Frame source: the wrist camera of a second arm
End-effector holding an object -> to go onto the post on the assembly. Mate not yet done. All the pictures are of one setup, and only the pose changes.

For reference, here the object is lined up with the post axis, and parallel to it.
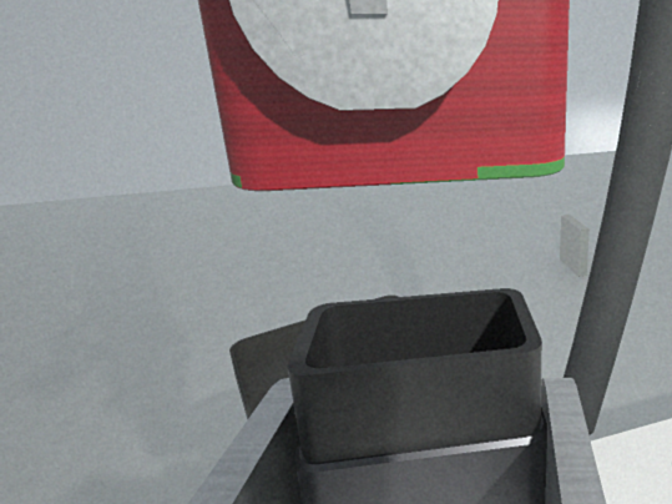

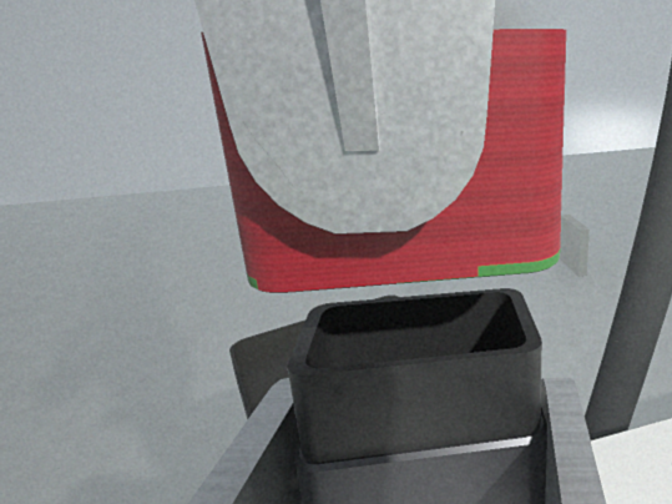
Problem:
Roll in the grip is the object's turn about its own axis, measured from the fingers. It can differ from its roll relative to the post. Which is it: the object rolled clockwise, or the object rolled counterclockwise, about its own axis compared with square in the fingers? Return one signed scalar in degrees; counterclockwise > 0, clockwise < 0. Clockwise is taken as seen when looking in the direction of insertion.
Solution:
5

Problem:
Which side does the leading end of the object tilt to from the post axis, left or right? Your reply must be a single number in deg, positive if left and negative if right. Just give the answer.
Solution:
0

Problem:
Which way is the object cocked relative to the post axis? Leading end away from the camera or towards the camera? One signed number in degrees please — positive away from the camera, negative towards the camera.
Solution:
0
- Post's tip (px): (419, 325)
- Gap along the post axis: 12.0 mm

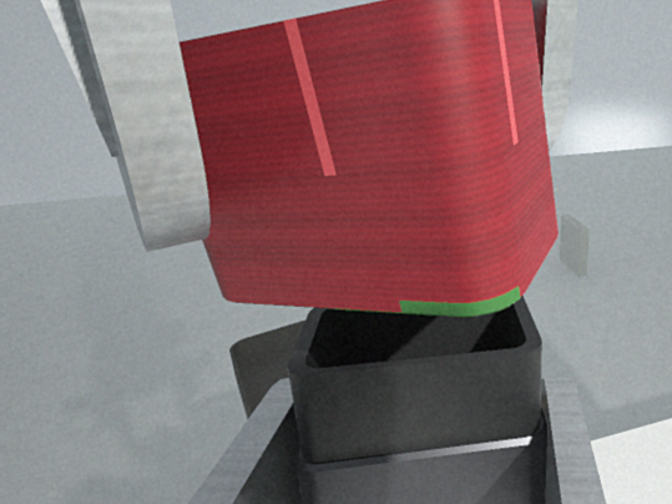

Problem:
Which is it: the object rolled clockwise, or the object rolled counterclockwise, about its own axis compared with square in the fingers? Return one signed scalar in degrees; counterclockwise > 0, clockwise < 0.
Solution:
31

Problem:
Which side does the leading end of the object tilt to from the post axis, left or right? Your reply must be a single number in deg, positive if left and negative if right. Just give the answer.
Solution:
-8
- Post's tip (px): (419, 325)
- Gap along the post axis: 13.0 mm

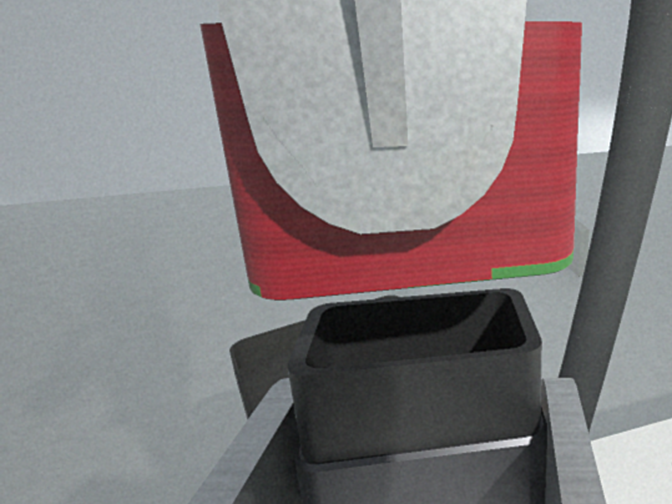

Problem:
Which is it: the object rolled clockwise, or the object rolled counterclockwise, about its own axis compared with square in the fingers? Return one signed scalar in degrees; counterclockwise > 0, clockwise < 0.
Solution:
1

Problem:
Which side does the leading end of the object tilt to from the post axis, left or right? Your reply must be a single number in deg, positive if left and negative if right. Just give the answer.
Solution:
0

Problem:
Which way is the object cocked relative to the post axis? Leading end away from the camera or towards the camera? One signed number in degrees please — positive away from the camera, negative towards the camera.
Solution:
0
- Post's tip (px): (419, 325)
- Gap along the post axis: 12.6 mm

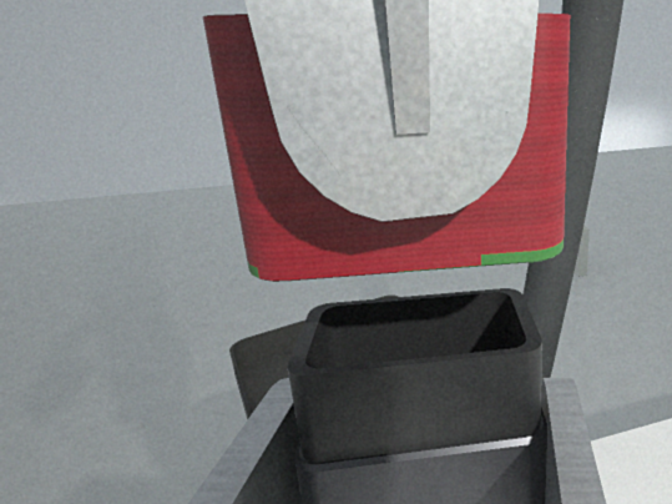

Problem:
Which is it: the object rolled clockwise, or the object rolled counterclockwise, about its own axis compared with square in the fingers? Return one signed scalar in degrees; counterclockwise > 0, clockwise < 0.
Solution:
-9

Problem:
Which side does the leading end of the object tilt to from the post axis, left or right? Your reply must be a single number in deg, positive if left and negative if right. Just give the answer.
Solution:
0

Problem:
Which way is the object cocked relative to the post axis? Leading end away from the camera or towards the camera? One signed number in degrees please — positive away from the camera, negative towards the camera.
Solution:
0
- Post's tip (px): (419, 325)
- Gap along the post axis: 13.3 mm

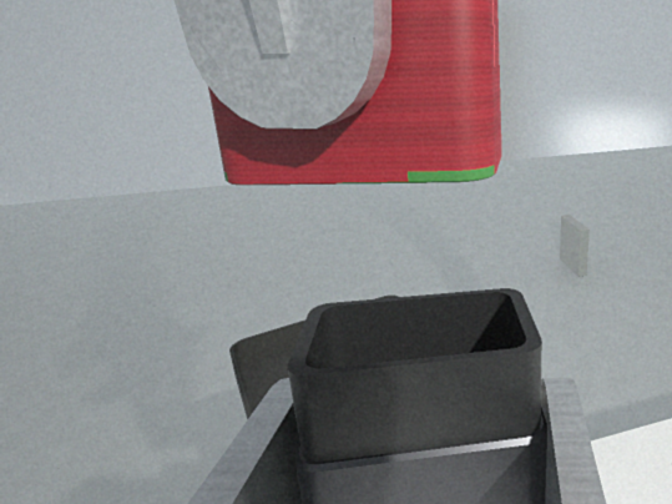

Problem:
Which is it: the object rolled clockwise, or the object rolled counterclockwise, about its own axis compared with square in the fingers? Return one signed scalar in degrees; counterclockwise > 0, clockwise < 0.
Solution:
8

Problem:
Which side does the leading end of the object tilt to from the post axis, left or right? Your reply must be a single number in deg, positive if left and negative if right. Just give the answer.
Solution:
0

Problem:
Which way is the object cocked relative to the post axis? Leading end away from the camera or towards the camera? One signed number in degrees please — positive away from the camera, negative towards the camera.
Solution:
-2
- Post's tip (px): (419, 325)
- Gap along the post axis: 20.3 mm

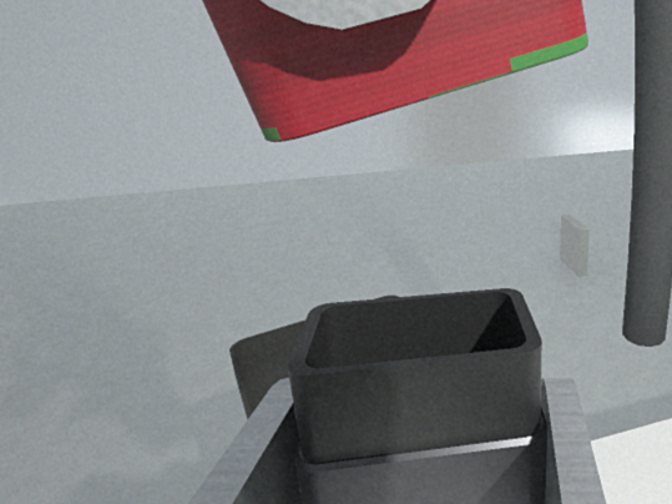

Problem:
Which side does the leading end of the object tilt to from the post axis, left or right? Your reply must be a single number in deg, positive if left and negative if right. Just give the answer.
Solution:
-14

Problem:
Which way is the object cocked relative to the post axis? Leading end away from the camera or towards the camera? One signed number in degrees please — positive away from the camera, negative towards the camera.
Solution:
4
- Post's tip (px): (419, 325)
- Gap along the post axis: 33.0 mm

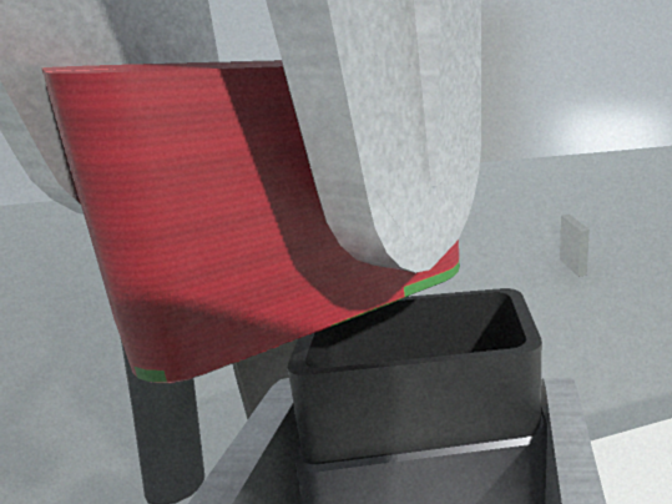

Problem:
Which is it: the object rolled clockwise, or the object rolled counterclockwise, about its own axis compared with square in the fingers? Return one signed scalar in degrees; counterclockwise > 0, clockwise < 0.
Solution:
-27

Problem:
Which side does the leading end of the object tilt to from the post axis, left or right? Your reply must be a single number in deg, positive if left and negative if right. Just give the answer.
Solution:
0

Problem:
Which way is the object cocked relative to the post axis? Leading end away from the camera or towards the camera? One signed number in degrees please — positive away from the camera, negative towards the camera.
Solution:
0
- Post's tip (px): (419, 325)
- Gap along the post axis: 8.9 mm
